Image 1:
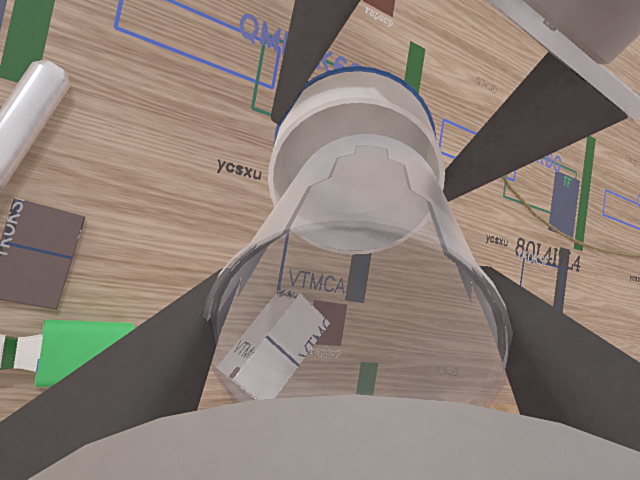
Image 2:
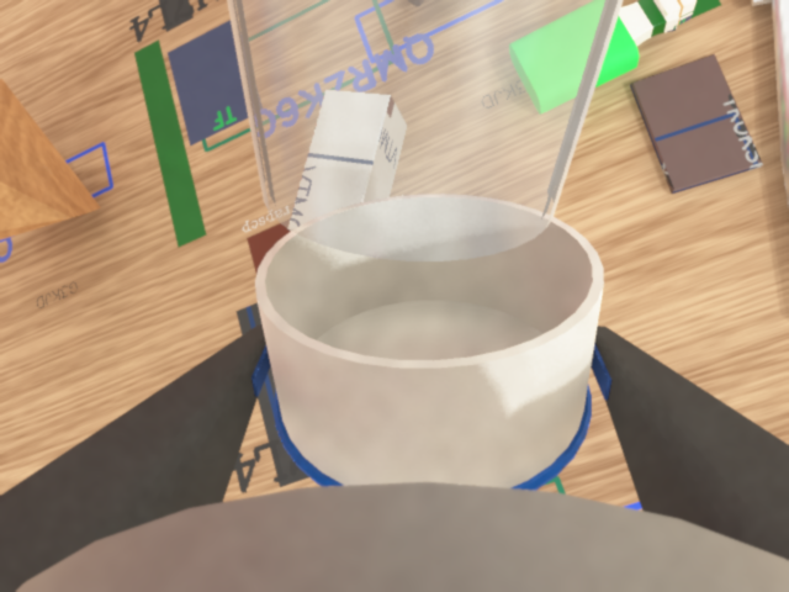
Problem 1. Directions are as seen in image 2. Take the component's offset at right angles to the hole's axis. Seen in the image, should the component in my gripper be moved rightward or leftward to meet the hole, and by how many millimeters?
Rightward, 2.5 mm

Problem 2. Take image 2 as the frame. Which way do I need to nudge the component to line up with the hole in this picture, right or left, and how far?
Right, 2.5 mm

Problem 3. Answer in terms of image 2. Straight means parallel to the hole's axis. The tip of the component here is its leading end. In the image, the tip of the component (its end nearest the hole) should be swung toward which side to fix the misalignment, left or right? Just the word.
right

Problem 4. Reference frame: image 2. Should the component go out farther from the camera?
Yes
